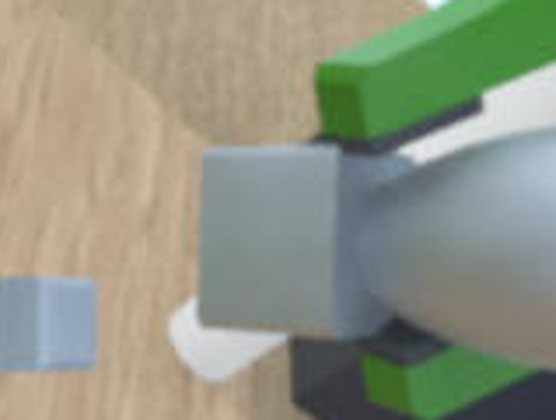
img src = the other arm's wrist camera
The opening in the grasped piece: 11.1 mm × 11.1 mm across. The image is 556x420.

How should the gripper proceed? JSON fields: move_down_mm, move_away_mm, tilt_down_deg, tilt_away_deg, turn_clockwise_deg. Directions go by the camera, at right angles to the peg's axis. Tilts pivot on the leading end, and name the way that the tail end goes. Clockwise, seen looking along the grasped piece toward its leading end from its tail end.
{"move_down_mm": 8.9, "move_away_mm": -9.3, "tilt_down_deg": -4, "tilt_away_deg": 3, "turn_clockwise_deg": 2}

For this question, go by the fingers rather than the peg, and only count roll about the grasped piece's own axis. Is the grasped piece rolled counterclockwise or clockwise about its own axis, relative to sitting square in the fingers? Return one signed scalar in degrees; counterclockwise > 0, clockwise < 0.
-23

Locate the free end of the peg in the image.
[73, 324]

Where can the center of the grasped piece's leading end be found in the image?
[244, 239]

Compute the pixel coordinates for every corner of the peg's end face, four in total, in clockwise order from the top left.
[50, 285], [96, 287], [96, 361], [50, 363]

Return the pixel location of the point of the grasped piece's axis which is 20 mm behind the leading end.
[416, 244]

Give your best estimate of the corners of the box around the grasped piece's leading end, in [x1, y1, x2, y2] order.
[194, 146, 289, 328]

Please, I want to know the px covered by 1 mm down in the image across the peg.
9.0

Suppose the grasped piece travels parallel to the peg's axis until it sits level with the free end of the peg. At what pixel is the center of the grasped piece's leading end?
[119, 244]
